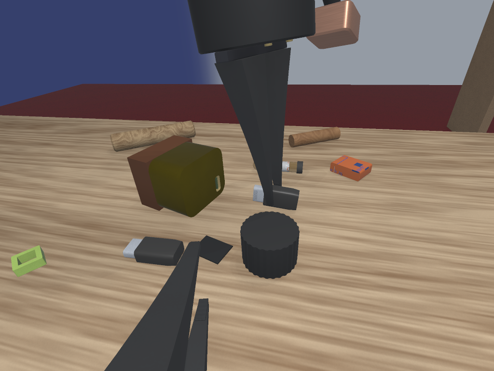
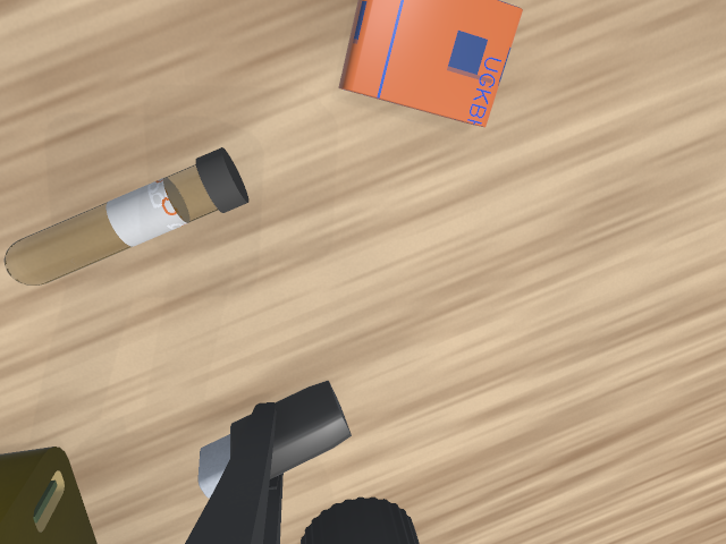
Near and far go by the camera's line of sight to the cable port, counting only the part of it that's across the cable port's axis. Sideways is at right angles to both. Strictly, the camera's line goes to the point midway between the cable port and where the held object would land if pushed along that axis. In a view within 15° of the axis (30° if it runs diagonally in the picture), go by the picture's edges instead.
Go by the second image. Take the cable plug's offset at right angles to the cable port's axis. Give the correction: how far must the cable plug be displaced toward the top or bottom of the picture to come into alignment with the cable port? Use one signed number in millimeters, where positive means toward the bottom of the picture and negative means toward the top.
+1 mm

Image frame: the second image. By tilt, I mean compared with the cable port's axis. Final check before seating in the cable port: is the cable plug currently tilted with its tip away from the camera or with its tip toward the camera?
It is tilted with its tip 7° away from the camera.

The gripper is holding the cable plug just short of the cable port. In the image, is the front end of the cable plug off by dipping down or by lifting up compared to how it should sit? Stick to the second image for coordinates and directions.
down
